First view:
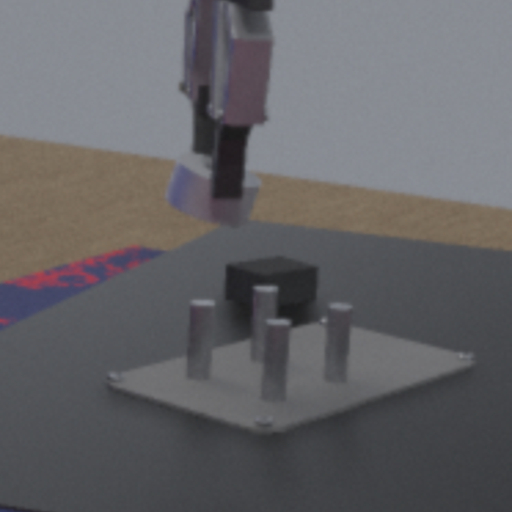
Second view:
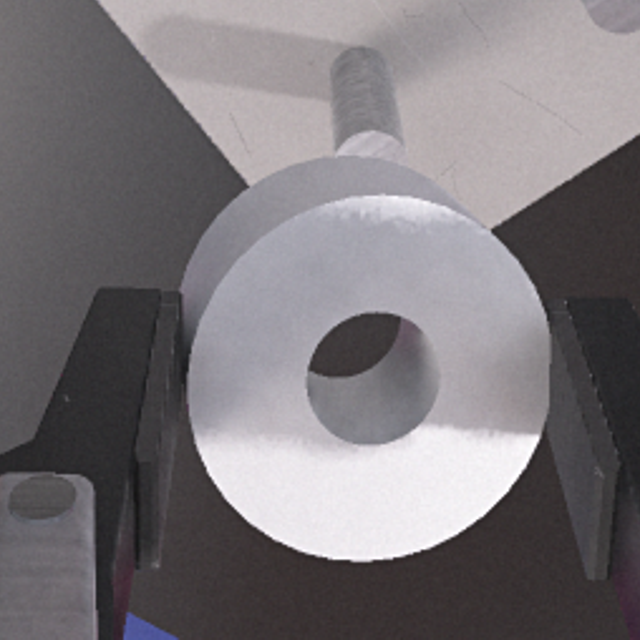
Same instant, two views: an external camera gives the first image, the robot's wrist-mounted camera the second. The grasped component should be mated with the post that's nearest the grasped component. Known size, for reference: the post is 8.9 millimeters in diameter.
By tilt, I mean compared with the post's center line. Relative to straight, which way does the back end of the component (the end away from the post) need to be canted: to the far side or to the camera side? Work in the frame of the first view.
Far side

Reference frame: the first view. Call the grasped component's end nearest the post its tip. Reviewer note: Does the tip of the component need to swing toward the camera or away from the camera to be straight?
The tip needs to swing 6° toward the camera.

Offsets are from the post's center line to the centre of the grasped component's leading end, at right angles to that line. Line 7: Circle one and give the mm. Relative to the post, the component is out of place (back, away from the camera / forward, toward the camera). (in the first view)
Back, away from the camera, 4.5 mm

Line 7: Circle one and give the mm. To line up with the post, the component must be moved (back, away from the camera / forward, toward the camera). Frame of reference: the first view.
Forward, toward the camera, 4.5 mm

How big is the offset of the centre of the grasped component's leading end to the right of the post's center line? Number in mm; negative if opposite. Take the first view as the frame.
-0.9

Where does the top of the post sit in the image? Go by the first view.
(203, 302)

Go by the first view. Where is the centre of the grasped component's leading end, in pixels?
(206, 209)

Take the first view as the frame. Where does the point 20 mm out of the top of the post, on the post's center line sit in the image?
(206, 247)

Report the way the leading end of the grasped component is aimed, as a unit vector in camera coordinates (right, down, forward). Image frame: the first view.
[-0.32, 0.95, 0.08]

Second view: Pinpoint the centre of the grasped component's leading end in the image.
(341, 318)

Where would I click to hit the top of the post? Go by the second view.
(371, 165)

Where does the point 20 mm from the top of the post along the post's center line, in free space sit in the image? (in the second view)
(381, 249)

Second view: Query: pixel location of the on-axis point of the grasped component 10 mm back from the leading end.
(361, 356)

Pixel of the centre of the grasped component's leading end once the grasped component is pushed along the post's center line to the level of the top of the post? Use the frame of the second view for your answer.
(332, 164)

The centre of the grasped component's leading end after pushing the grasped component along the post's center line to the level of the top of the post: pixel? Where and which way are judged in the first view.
(200, 299)

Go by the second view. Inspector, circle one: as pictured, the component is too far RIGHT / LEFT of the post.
Left

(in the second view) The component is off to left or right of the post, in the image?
Left
